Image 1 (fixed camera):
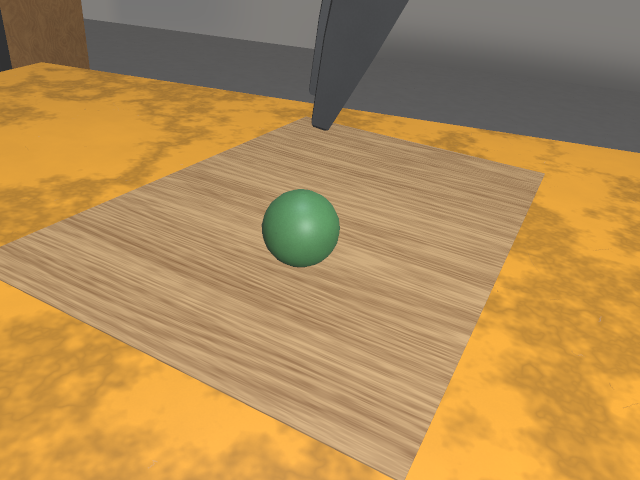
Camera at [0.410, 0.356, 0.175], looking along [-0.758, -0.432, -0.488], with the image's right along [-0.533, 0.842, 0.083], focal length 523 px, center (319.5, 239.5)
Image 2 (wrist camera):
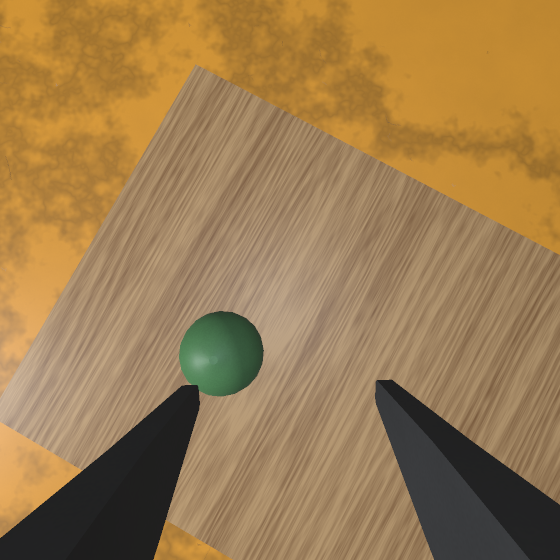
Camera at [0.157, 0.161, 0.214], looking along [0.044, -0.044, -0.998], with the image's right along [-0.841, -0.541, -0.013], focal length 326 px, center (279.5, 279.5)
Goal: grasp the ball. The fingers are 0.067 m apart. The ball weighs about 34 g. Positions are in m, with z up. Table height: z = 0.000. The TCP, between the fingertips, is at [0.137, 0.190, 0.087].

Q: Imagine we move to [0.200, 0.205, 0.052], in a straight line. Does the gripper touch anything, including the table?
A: No

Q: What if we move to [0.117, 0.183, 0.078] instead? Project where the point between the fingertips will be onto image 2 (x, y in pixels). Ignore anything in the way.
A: [336, 399]

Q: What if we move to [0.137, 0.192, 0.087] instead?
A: [283, 397]

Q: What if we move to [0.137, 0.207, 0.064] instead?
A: [265, 411]

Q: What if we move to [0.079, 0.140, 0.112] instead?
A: [538, 383]

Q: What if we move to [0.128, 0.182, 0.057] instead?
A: [310, 371]

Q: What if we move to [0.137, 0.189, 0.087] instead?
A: [287, 391]

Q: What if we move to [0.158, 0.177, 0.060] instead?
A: [263, 328]
